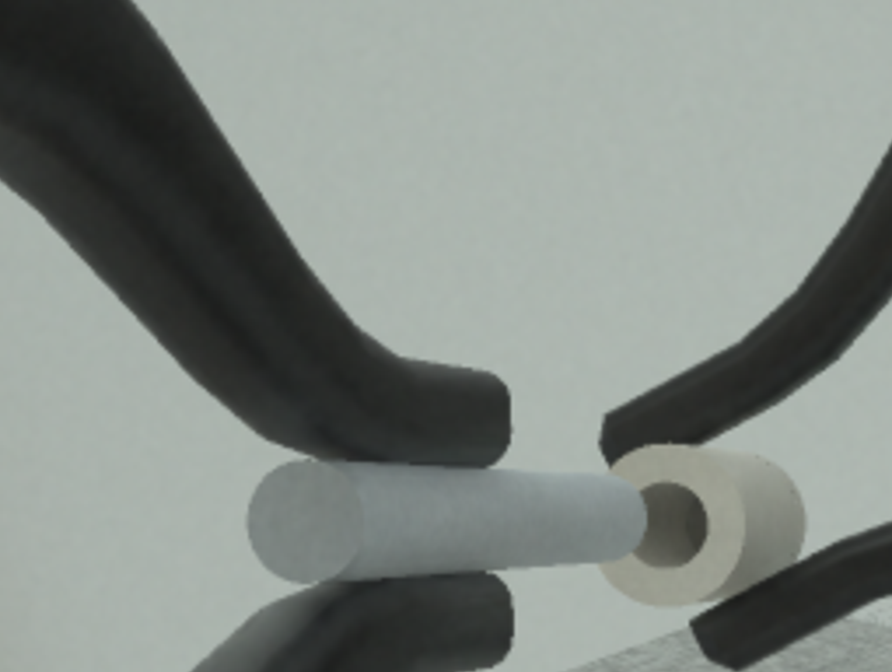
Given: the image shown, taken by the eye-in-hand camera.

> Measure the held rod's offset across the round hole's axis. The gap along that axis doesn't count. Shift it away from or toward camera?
Away
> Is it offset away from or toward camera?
Toward
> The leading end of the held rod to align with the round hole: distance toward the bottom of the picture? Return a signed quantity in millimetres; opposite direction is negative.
0.8
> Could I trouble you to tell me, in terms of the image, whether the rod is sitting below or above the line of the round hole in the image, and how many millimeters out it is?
Above, 0.8 mm
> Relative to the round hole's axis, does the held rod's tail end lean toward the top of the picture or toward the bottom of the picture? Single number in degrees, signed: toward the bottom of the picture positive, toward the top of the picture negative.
0.0
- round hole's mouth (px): (665, 525)
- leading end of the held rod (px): (604, 518)
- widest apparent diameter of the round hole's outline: 88 px
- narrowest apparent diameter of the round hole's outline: 84 px
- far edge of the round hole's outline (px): (623, 526)
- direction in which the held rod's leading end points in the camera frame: [0.15, 0.01, 0.99]
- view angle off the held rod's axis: 18.9°
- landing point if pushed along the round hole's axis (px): (680, 517)
